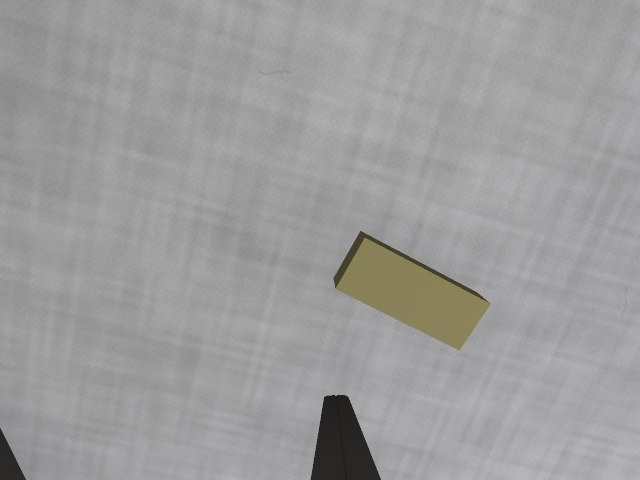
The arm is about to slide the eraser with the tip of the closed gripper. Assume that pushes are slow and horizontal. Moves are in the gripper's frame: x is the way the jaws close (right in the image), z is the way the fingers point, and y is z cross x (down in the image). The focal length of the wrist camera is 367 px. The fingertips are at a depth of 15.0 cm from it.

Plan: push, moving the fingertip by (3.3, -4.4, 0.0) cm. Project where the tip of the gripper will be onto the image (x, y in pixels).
(424, 299)

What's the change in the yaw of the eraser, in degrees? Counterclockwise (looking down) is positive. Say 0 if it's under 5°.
28

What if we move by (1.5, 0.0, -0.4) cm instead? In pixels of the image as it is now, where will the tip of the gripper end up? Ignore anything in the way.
(373, 408)

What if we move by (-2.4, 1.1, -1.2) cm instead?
(274, 448)

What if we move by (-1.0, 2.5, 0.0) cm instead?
(312, 453)
